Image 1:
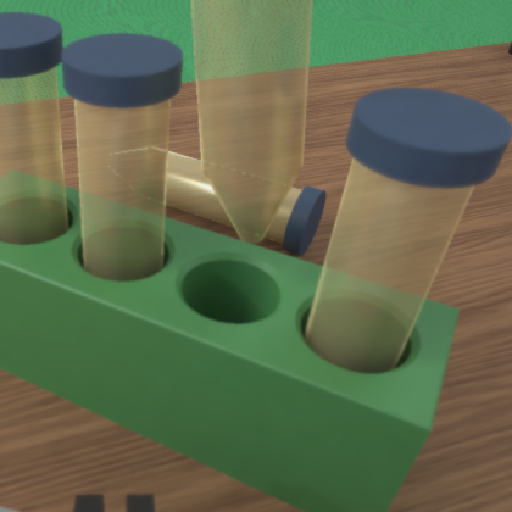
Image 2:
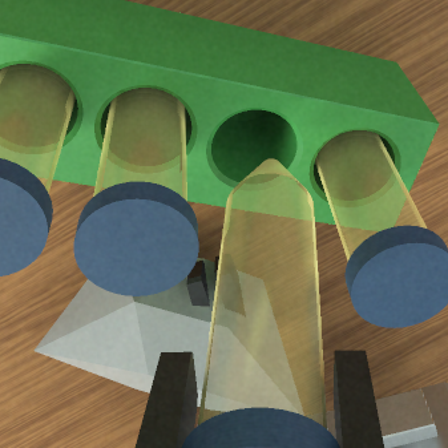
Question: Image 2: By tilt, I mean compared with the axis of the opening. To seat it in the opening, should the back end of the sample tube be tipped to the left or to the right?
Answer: right

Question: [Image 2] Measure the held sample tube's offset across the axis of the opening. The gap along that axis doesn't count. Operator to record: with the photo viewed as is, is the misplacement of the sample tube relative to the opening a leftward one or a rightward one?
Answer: Rightward

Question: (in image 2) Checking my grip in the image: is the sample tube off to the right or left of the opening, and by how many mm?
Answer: Right, 3 mm

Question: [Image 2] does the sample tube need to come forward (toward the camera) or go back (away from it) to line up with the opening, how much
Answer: back, 2 mm
